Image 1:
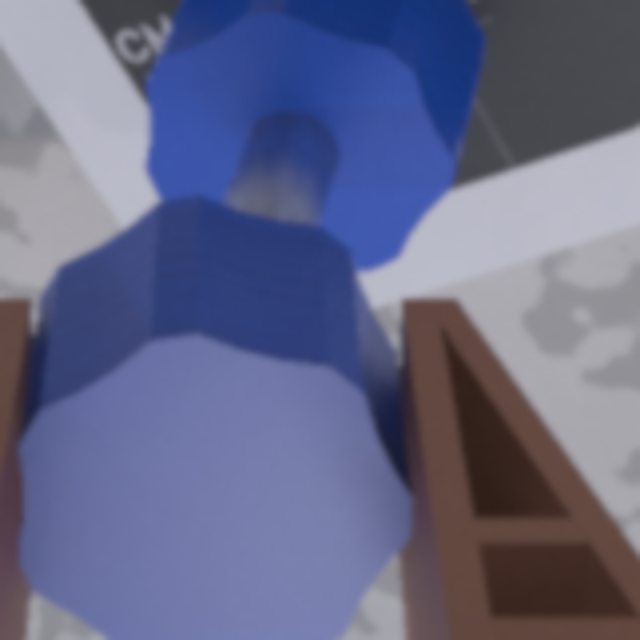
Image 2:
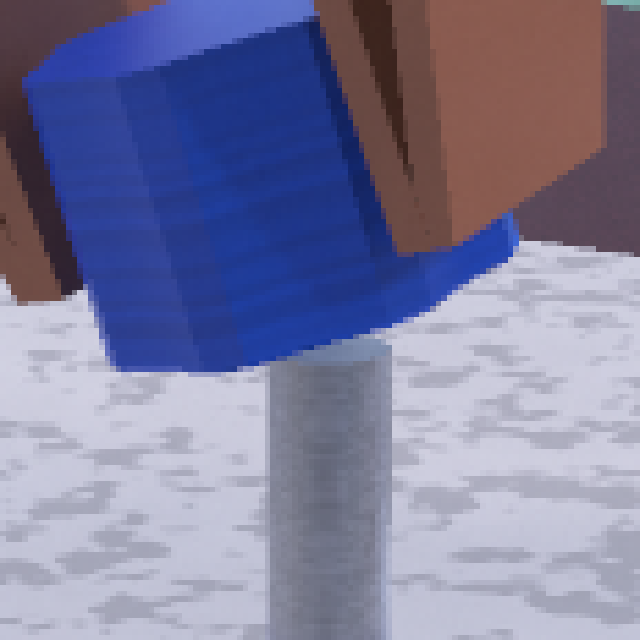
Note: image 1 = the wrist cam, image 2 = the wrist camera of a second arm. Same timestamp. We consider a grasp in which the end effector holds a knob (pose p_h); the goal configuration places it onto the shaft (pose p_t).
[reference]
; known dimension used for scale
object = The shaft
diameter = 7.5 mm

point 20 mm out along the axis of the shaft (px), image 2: [330, 20]
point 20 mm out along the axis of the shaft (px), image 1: [156, 548]
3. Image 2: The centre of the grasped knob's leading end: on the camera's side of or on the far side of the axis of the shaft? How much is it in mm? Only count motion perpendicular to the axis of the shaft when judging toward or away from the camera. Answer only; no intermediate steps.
camera's side, 1.8 mm
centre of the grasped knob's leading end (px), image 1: [212, 356]
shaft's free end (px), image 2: [329, 348]
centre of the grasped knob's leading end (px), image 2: [311, 302]
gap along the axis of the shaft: 3.4 mm
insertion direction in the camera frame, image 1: [0.22, -0.50, 0.84]
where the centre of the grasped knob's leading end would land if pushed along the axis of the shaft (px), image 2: [311, 356]
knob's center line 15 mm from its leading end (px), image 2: [243, 65]
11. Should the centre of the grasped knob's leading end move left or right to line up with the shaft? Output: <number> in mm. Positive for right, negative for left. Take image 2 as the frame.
+1.1
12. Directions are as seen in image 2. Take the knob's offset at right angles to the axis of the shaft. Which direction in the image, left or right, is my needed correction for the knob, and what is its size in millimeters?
Right, 1.1 mm
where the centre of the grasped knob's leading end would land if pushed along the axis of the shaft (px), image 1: [223, 325]
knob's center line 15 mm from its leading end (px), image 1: [210, 480]
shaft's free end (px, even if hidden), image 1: [224, 349]
